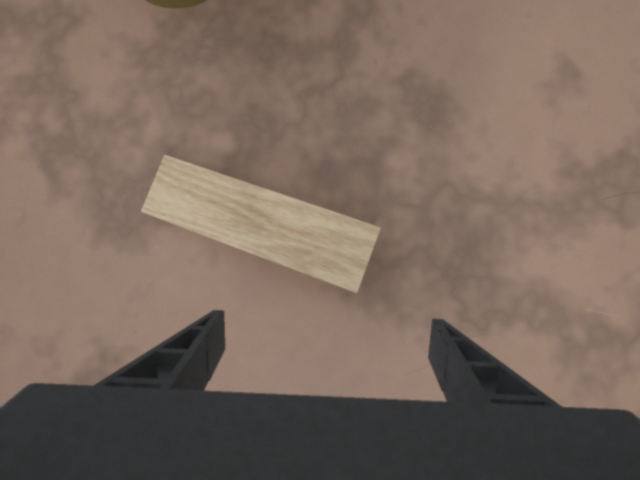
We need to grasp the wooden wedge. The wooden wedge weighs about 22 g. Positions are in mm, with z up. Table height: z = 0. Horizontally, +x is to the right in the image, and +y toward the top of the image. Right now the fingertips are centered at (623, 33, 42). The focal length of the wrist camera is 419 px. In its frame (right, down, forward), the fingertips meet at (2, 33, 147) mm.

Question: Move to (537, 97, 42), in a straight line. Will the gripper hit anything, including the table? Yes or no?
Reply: No
